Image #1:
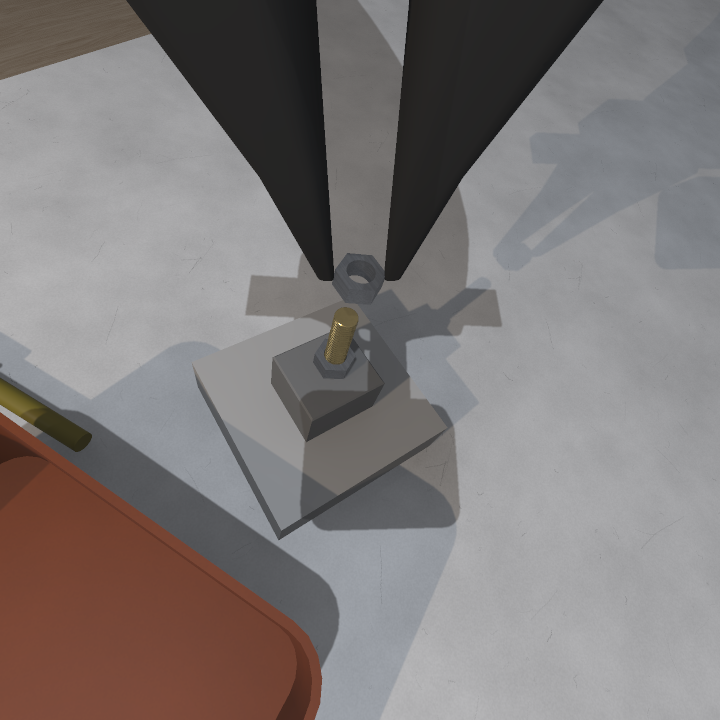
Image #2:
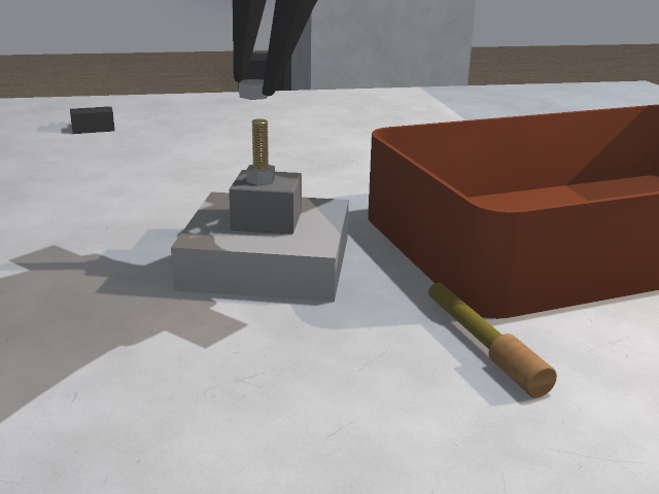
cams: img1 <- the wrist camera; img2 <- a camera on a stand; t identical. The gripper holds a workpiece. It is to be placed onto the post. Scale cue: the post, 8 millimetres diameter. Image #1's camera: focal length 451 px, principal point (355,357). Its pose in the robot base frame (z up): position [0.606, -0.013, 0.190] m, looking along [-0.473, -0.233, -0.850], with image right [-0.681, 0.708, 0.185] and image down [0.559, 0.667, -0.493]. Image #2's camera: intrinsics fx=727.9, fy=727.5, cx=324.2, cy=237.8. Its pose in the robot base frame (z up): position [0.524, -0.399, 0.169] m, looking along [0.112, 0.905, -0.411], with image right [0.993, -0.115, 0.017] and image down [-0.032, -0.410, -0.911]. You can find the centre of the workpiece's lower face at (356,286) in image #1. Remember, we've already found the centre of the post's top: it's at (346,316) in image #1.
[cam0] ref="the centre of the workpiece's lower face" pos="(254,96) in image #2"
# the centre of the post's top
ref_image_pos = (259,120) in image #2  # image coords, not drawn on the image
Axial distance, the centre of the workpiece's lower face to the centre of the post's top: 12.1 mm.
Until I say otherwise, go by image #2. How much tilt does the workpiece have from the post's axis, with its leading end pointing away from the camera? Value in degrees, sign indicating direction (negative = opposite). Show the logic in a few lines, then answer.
If it were straight, the workpiece would be seen about 77° from end-on
It's seen about 77° from end-on
Its rear end leans 77 - 77 = 0°
=> 0
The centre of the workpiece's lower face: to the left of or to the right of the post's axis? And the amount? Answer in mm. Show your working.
Leading end at (254,96), post at (259,120)
Gap along the axis ≈ 12.1 mm
Pushed straight on, it lands at (254,121)
Its miss has a component of 4.9 px to the left
Scale that way ≈ 2.1 px/mm
Offset = 4.9 / 2.1 = 2.3 mm
=> left, 2.3 mm
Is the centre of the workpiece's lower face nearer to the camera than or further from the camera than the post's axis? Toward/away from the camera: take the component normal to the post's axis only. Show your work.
Image #2: leading end at (254,96), post at (259,120)
Image #1: leading end at (356,286), post at (346,316)
Let g be the gap along the axis, d the offset away from image #2's camera, and s the offset to the right in image #2
s ≈ -2.3 mm
In image #2 it looks 11.3 mm out along the axis: 0.97 g + 0.26 d = 11.3
In image #1 it looks 0.3 mm across the axis (right is positive): 0.84 d - 0.54 s = 0.3
Solving: g = 12.0 mm, d = -1.1 mm
=> nearer
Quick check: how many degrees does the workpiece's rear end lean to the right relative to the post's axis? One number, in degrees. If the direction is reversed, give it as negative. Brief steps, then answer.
Leading end at (254,96)
10 mm back along its center line: (253,75)
If it were straight, that would be at (253,75)
The difference has a component of 0.1 px to the right
At about 2.16 px/mm, that's 0.1 / 2.16 = 0.0 mm
Its rear end leans asin(0.0 / 10) = 0° that way
=> 0
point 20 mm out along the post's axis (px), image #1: (359,275)
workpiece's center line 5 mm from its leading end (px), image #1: (359,275)
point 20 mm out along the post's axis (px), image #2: (258,79)
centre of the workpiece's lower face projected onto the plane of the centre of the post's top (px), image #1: (349,310)
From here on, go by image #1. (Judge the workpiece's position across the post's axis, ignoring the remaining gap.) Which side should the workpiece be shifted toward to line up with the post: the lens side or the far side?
the lens side
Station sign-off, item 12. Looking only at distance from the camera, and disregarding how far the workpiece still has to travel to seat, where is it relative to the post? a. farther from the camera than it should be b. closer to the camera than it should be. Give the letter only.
a
